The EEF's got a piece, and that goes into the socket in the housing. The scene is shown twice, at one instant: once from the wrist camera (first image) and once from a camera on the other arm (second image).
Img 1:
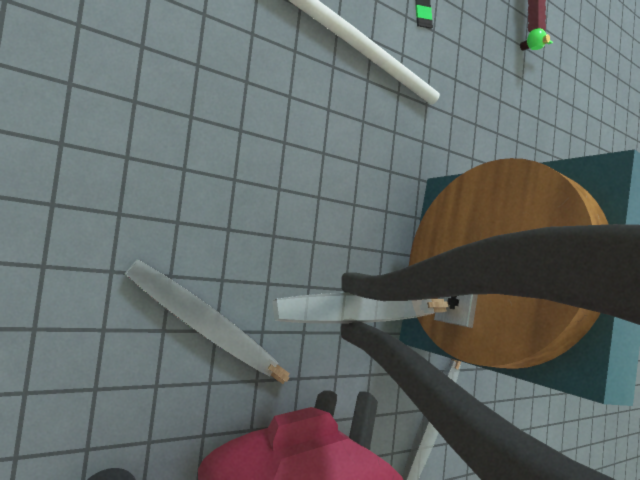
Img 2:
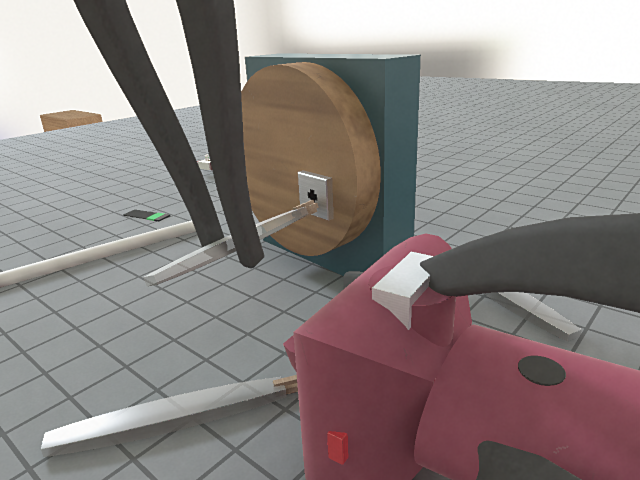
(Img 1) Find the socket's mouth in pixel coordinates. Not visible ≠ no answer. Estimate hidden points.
(453, 302)

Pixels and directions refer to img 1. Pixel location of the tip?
(443, 305)

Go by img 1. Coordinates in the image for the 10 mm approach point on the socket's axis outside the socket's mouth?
(436, 298)

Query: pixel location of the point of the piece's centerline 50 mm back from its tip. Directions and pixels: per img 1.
(343, 308)

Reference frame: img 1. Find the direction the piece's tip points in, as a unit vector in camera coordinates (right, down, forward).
[0.83, 0.07, 0.55]

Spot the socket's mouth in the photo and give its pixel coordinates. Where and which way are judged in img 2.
(312, 196)

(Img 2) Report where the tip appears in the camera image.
(313, 206)

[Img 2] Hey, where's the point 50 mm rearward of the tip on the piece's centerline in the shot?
(219, 249)

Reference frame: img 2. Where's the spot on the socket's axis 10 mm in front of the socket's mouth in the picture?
(293, 202)

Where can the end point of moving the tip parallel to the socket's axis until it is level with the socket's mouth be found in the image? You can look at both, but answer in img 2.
(316, 205)

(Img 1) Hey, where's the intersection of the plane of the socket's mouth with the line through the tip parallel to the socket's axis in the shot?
(445, 306)

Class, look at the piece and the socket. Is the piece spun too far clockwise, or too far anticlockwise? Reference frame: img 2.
anticlockwise

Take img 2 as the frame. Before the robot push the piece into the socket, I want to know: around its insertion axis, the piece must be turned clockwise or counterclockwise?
Clockwise

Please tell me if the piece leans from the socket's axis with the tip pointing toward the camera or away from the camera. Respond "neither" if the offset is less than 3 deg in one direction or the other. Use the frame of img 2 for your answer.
Away

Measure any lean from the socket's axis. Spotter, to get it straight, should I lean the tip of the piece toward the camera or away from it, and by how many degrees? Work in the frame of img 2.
Toward the camera, 9°

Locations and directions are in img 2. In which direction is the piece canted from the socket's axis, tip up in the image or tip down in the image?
Up

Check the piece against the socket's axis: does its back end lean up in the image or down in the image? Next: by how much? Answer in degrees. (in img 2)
Down, 3 deg

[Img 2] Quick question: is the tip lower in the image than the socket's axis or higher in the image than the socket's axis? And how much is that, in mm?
Lower, 3.9 mm

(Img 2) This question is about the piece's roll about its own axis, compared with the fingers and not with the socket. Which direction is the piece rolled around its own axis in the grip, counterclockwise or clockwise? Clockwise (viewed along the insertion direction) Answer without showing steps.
Counterclockwise

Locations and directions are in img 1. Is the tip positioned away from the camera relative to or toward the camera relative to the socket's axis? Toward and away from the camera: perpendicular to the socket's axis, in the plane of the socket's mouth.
Away
